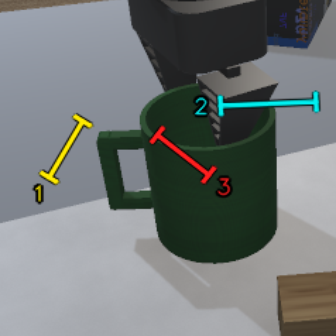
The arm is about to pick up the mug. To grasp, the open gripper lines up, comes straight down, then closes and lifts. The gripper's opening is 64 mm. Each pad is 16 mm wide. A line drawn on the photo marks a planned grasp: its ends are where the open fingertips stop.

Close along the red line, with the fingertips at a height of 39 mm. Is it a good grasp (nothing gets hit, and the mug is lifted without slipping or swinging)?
Yes
